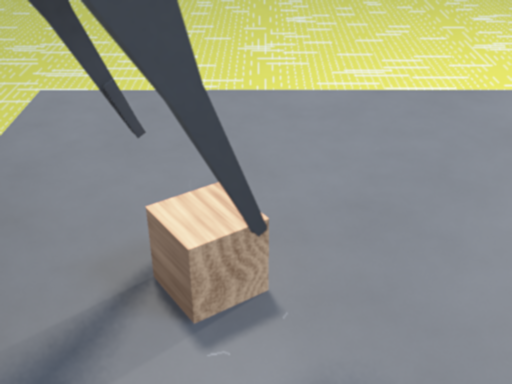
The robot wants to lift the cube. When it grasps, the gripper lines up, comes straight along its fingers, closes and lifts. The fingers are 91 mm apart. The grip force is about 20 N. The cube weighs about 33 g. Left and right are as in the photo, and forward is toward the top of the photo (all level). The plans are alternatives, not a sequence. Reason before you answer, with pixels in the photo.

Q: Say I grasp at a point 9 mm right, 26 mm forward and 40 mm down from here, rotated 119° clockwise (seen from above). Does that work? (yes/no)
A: Open fingertips: [122, 229] and [315, 217]
Their height above the table: 18 mm
Way in: clear.
The fingers overlap it by 14 mm from their tips.
They meet a corner or a slope.
That's too steep for friction to hold.
Answer: no

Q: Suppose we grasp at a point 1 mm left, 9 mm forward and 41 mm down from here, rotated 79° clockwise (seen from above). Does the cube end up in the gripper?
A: Open fingertips: [110, 294] and [266, 208]
Their height above the table: 17 mm
Way in: clear.
The fingers overlap it by 25 mm from their tips.
Width at the pads: 39 mm
Once gripped, the pads press on it about 5° from head-on.
Weight: about 33 g
Center of mass: [208, 249]
The pads can hold that.
Answer: Yes.

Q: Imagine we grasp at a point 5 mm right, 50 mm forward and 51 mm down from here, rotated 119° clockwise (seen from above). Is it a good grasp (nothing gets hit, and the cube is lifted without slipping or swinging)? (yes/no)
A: Open fingertips: [127, 221] and [304, 210]
Their height above the table: 7 mm
Way in: clear.
Between the pads: nothing. They close 20 mm to the side of it.
Answer: no

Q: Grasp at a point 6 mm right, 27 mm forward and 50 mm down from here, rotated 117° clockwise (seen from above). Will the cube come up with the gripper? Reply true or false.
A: Open fingertips: [118, 246] and [307, 231]
Their height above the table: 8 mm
Way in: clear.
The fingers overlap it by 11 mm from their tips.
They meet a corner or a slope.
That's too steep for friction to hold.
Answer: false
